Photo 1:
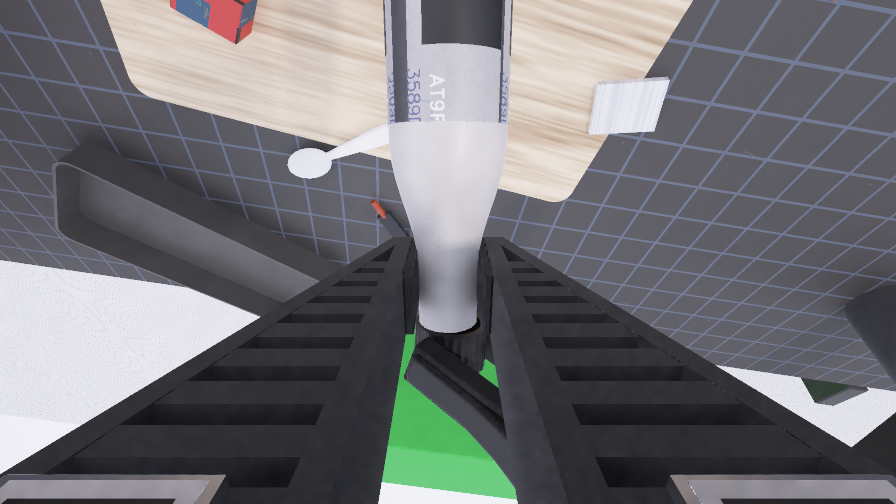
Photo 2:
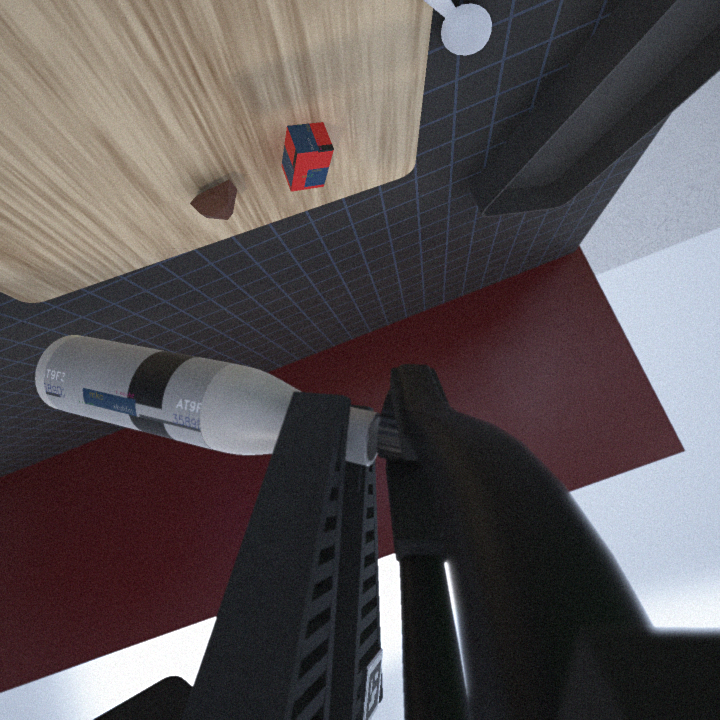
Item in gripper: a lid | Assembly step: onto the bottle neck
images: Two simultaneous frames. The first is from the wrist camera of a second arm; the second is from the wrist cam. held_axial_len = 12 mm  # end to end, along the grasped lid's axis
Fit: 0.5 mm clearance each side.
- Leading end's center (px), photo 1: [451, 320]
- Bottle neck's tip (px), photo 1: [448, 320]
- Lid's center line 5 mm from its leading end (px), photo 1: [450, 337]
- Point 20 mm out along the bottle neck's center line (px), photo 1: [448, 390]
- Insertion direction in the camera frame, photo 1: [0.00, -0.97, -0.26]
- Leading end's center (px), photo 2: [387, 421]
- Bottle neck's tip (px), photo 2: [374, 439]
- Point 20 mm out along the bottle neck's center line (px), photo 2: [449, 455]
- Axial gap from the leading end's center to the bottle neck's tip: 2.6 mm
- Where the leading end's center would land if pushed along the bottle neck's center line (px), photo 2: [377, 419]
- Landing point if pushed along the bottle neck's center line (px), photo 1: [452, 311]
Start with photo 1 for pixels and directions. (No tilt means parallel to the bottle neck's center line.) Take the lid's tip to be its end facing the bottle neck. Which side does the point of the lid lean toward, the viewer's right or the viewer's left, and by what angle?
The viewer's right, 3.5°
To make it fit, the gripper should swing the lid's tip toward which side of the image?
Left
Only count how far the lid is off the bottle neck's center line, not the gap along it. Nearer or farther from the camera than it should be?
farther
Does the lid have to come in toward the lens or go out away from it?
in
